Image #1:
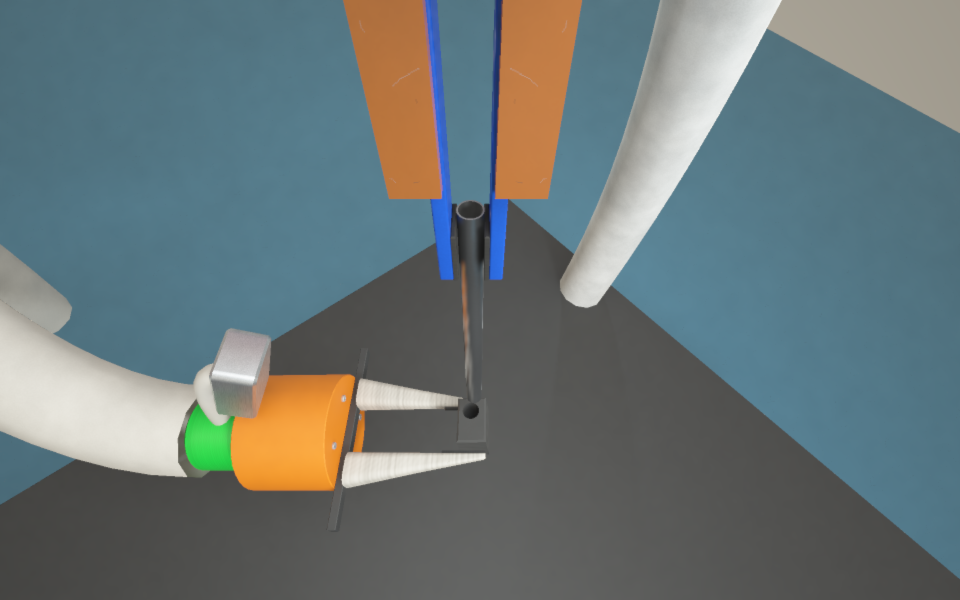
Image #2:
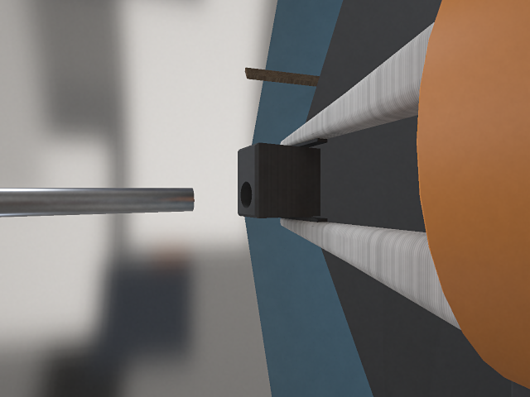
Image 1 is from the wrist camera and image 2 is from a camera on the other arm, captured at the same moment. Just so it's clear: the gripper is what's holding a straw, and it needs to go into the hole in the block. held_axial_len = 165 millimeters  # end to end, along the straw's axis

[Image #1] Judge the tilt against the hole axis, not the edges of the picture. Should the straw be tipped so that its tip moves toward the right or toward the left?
Its tip should move toward the right.

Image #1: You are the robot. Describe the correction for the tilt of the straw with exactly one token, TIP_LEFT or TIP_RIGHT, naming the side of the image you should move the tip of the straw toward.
TIP_RIGHT

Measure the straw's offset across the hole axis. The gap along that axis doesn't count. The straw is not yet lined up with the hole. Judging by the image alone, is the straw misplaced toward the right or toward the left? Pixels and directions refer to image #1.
Toward the right
